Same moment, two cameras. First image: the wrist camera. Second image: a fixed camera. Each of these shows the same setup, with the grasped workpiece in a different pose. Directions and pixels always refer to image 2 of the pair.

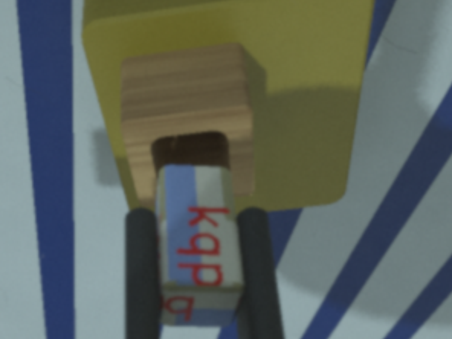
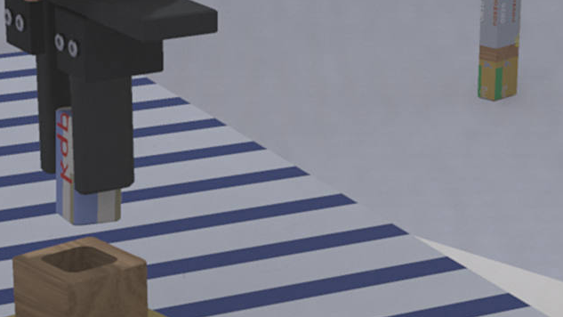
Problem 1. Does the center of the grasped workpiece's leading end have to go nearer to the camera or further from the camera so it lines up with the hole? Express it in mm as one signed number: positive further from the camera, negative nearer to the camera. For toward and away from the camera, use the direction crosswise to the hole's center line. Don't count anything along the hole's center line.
-2.1

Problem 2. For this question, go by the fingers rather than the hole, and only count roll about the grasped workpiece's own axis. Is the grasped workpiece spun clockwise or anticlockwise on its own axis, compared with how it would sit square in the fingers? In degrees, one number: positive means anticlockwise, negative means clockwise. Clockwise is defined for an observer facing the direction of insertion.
-3

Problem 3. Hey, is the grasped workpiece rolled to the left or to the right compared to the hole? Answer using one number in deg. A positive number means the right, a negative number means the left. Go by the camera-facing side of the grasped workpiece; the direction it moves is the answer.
-13

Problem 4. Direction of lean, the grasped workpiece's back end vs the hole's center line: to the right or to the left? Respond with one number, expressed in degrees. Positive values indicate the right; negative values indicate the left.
2
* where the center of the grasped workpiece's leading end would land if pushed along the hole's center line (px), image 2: (89, 256)

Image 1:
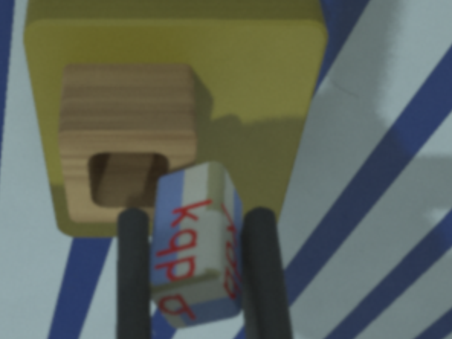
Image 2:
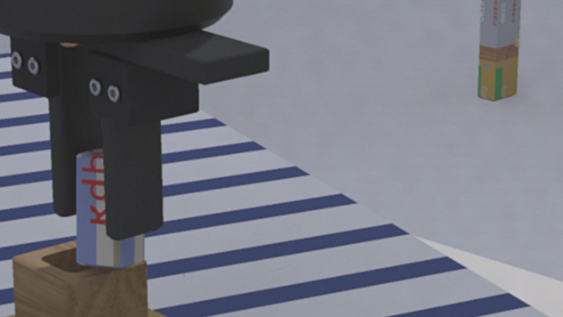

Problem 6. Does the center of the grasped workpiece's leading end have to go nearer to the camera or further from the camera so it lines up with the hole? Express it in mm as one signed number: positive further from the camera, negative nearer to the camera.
12.5

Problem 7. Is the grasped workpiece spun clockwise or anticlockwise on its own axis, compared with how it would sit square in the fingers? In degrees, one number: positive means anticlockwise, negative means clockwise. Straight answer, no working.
26

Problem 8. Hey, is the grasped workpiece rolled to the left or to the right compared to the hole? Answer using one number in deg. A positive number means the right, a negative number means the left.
26

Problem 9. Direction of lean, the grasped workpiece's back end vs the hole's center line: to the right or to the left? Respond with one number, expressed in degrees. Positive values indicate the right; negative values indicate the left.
2
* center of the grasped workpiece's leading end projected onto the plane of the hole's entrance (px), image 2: (111, 273)

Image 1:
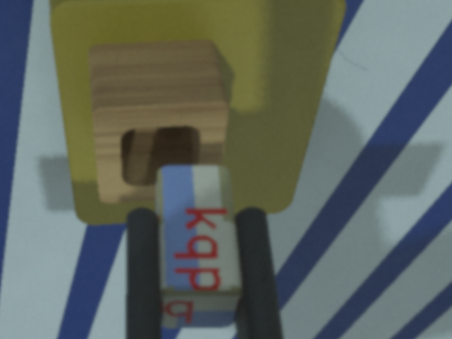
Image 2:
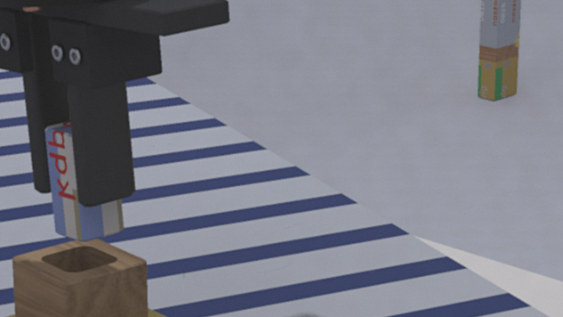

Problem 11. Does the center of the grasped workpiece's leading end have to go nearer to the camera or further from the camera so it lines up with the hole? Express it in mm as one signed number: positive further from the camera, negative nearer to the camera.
4.8

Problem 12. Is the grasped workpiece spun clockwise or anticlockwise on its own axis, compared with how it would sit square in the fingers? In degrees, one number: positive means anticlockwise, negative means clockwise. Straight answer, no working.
0

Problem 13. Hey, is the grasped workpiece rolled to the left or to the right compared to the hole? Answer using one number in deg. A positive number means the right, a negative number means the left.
0

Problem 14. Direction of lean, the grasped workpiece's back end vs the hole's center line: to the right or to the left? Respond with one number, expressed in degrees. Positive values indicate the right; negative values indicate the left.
-3
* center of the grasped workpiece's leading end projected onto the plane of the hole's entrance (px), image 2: (91, 264)

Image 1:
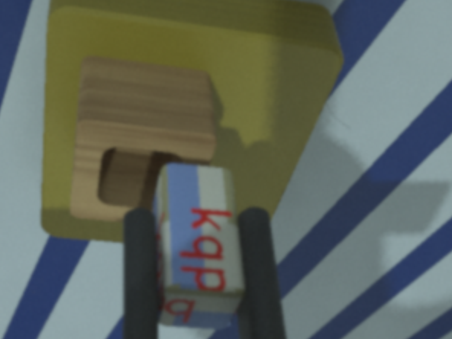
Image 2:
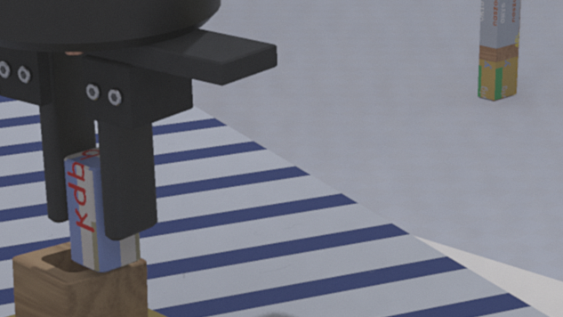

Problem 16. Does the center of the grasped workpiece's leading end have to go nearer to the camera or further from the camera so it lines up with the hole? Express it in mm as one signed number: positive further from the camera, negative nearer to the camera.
8.2

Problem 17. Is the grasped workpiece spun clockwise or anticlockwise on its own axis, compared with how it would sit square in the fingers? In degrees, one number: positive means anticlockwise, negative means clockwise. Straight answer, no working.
-8

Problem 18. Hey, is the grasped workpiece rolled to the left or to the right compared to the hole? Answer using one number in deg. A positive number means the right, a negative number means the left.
1

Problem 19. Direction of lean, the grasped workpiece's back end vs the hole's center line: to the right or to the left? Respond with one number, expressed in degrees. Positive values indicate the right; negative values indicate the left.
-2
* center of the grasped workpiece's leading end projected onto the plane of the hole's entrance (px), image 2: (106, 268)
